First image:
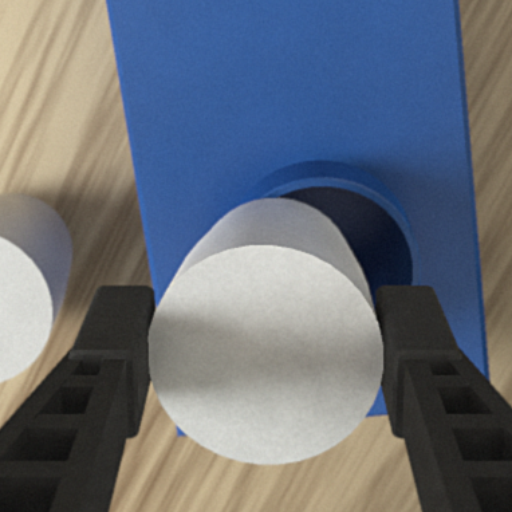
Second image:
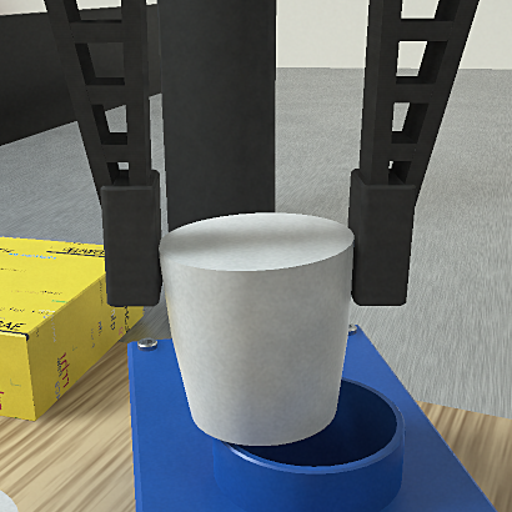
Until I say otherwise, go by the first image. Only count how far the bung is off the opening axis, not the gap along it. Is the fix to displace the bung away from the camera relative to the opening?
Yes
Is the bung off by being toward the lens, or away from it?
Toward the lens, 1 mm.
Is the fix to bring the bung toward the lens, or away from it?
Away from the lens, 1 mm.
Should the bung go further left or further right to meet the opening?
right
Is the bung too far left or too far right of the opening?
left
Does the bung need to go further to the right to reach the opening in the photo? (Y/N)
Y
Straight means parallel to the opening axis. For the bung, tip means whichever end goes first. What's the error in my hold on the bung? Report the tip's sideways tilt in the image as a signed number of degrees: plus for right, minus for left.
2°
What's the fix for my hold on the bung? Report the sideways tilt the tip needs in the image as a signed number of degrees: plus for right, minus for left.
-2°
